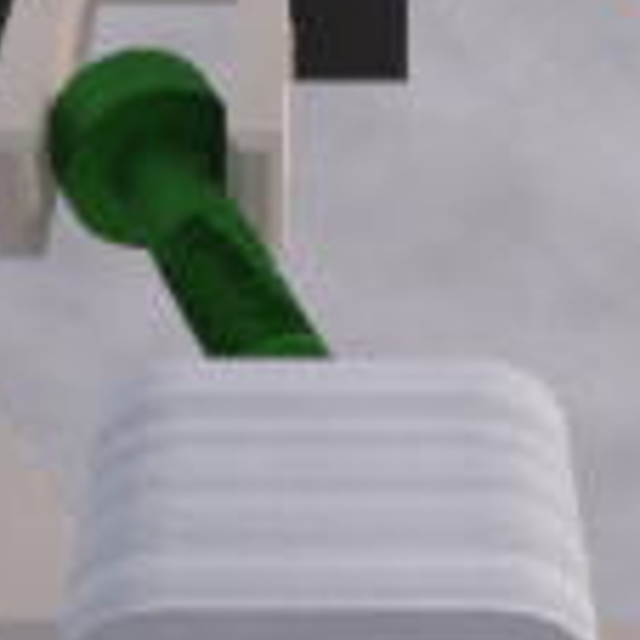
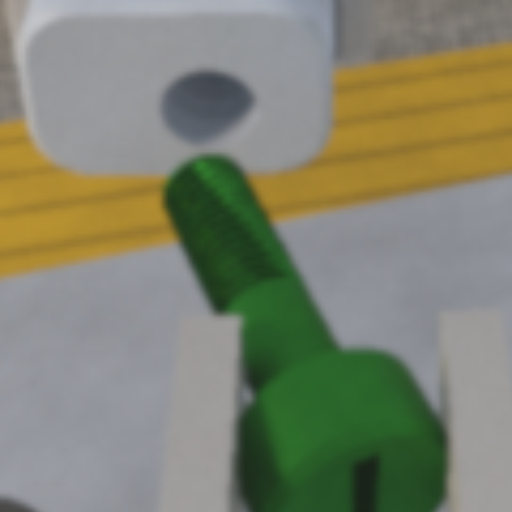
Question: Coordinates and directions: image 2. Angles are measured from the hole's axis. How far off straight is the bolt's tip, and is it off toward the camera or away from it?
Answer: 4°, away from the camera

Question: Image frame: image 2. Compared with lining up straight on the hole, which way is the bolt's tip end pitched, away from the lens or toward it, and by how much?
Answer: Away from the lens, 4°

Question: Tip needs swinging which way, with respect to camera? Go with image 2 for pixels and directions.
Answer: Toward the camera.

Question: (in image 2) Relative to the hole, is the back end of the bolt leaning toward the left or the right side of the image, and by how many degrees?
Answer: Toward the right side, 22 degrees

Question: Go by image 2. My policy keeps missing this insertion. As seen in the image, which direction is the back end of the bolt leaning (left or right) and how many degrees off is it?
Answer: Right, 22 degrees
